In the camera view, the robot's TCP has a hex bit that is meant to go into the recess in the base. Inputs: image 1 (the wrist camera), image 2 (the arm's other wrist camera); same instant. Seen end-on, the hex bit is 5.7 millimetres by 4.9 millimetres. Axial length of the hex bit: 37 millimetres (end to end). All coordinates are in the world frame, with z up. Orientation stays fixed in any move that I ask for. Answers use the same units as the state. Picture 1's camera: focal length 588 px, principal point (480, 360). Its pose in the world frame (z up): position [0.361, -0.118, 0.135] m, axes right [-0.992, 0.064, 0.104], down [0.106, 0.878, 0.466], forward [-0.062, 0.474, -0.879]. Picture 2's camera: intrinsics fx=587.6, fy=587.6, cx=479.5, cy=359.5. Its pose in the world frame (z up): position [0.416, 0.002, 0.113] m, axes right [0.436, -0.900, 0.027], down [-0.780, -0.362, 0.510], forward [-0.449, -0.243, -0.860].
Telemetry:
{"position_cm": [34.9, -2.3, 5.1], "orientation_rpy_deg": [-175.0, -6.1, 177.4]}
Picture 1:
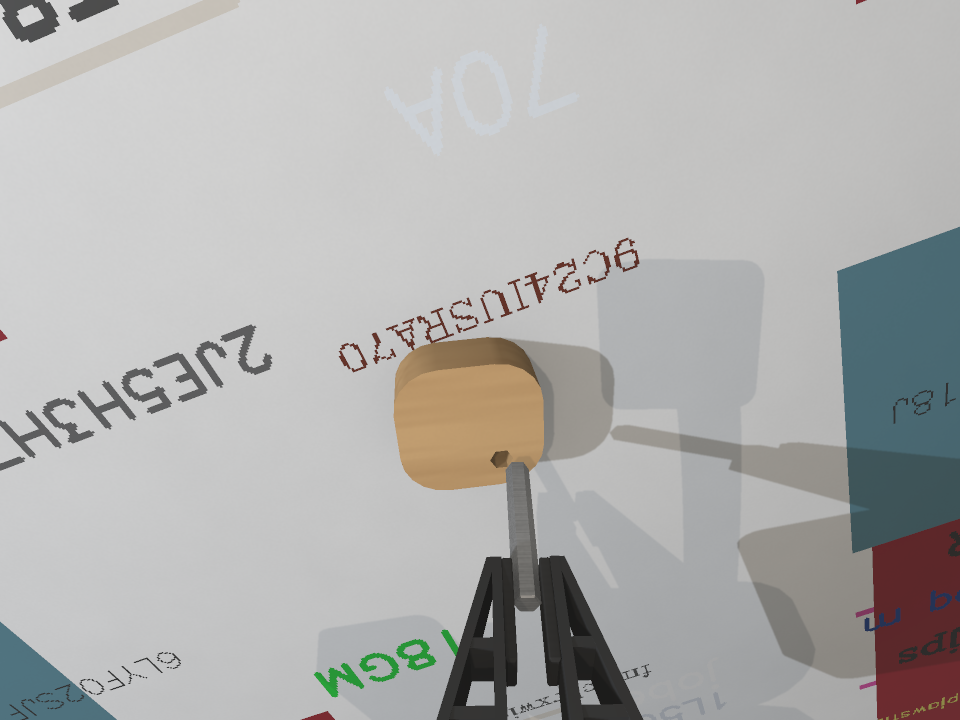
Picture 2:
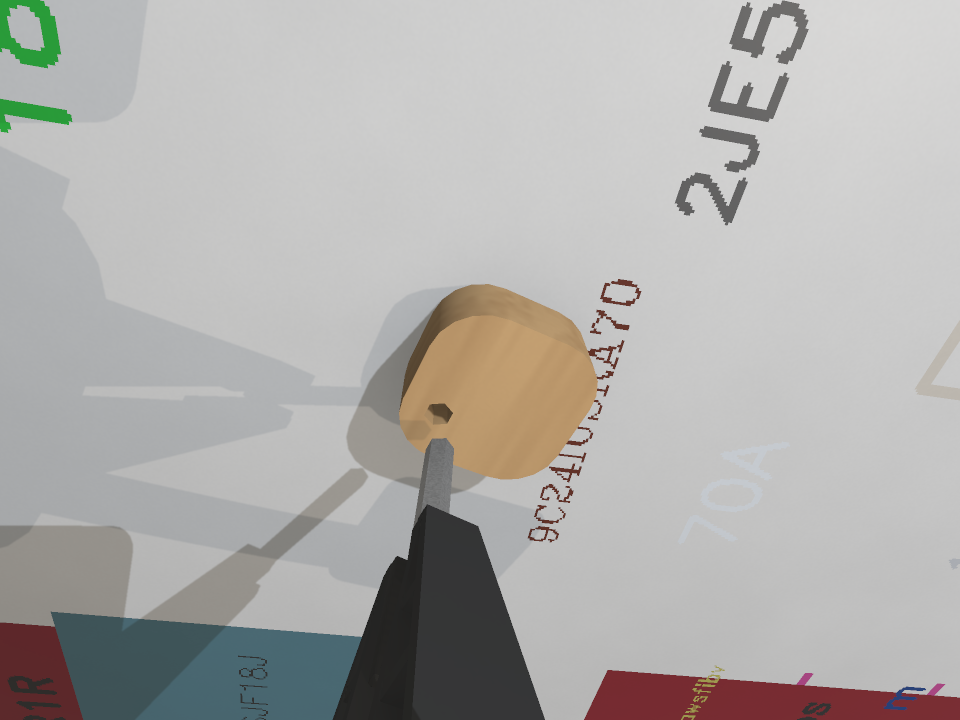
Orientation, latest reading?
[-175.0, -6.1, 177.4]

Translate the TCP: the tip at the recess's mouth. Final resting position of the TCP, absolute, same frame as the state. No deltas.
[35.2, -2.1, 4.4]
